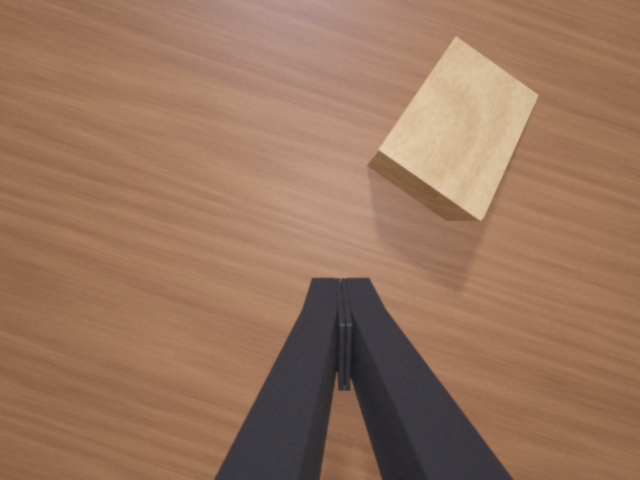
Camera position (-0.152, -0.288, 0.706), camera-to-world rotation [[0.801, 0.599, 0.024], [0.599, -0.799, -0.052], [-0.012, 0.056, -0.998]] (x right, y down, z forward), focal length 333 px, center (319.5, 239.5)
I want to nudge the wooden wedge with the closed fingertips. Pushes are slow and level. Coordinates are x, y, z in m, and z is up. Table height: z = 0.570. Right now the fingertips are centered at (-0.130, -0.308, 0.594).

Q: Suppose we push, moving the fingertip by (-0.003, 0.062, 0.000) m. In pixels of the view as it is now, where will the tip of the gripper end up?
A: (446, 152)

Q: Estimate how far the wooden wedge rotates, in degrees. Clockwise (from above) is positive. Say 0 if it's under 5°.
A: 0

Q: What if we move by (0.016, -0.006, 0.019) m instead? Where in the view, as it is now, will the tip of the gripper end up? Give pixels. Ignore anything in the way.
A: (373, 371)

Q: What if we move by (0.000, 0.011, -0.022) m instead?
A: (353, 272)

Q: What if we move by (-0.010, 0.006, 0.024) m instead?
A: (326, 289)
